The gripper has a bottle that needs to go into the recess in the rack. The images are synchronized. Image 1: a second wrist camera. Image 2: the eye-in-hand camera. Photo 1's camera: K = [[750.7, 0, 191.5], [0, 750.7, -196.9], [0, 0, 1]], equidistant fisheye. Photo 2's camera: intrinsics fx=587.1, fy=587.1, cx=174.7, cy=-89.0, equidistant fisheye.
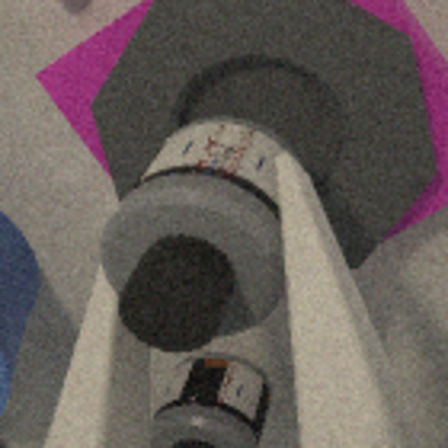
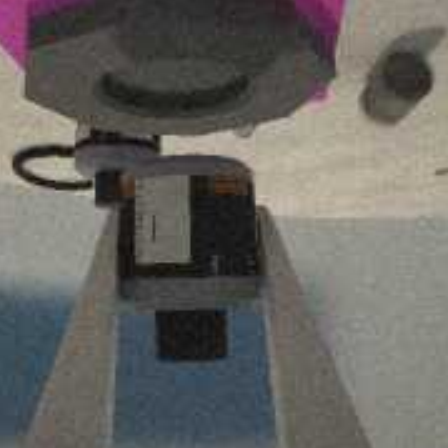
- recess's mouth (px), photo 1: [257, 140]
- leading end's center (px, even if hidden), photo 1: [229, 182]
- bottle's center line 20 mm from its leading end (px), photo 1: [208, 230]
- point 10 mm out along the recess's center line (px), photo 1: [250, 159]
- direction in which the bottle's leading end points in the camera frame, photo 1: [0.24, 0.02, 0.97]
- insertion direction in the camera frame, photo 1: [0.24, 0.02, 0.97]
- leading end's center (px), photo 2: [187, 168]
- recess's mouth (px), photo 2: [175, 93]
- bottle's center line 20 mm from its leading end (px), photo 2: [189, 248]
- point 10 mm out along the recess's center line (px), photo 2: [175, 130]
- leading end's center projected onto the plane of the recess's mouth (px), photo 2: [185, 93]
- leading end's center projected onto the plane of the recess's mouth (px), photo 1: [246, 143]
